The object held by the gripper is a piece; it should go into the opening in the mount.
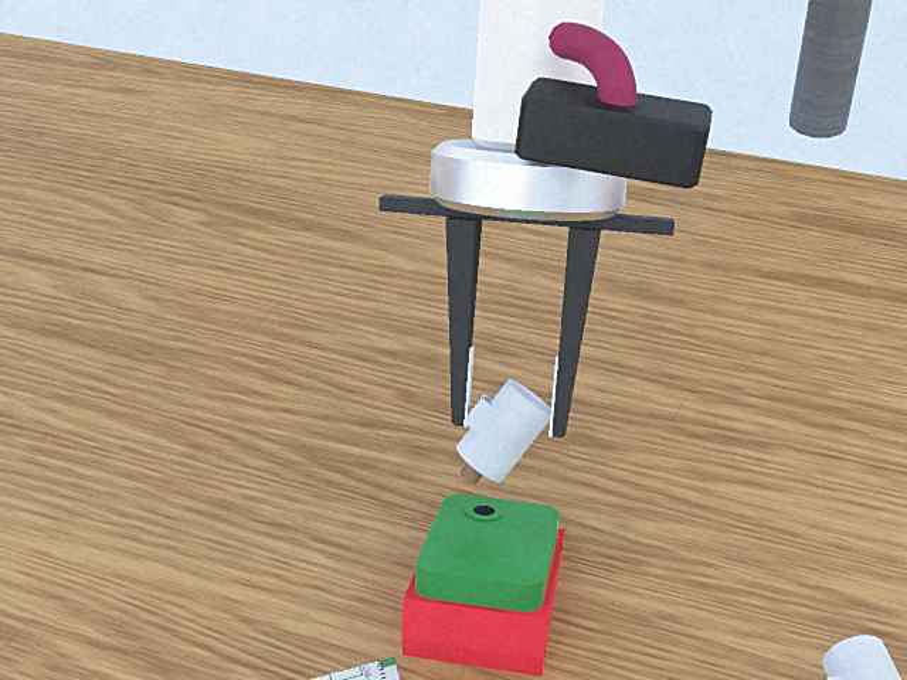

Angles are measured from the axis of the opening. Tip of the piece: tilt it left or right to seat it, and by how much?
Right by 34°
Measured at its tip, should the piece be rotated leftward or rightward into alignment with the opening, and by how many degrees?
Rightward, 34°
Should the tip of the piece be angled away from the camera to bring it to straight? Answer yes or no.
yes
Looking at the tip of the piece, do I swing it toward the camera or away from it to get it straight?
Away
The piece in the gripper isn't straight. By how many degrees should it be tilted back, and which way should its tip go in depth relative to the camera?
8°, tip away from the camera
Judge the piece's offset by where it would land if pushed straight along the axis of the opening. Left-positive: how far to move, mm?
-8.3 mm
